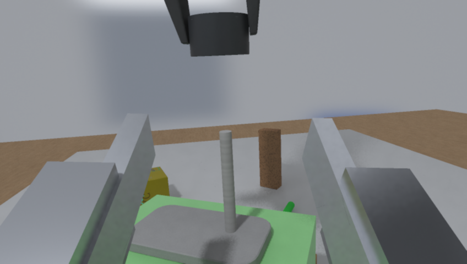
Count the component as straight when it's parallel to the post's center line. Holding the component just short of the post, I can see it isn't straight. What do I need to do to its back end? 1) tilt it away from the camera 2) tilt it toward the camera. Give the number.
1

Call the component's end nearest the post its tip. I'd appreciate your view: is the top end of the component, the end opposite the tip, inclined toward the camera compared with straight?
Yes
